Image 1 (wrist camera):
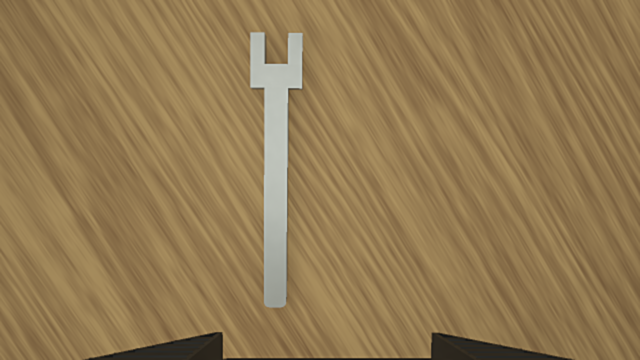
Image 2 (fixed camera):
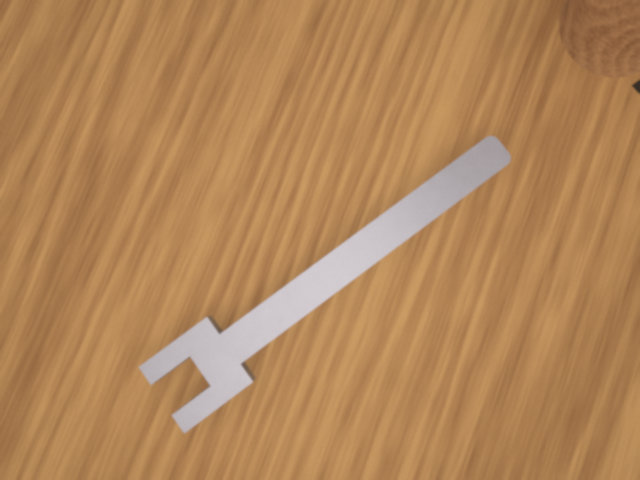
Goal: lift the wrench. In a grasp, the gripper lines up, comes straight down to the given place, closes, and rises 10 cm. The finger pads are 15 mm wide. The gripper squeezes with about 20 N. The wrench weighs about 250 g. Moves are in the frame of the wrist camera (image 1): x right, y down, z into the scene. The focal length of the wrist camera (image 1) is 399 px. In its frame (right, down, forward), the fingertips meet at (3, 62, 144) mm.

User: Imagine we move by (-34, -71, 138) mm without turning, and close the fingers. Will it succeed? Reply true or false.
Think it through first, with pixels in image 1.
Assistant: Open fingertips: (222, 167) and (329, 167)
Their height above the table: 5 mm
Way in: clear.
The fingers overlap it by 5 mm from their tips.
Width at the pads: 15 mm
Once gripped, the pads press on it head-on.
Weight: about 250 g
Center of mass: (276, 160), 5 mm horizontally from the middle of where it's gripped
The pads can hold that.
Answer: true

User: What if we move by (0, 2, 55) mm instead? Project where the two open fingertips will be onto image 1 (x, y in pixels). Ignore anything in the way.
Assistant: (249, 307) and (400, 307)
